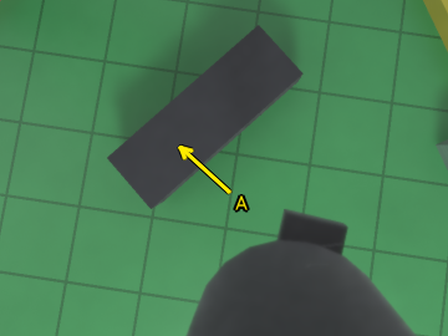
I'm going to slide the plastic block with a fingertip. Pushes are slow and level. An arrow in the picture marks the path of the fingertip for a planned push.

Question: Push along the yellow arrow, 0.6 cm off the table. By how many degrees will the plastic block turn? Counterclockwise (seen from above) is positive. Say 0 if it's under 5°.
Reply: -24
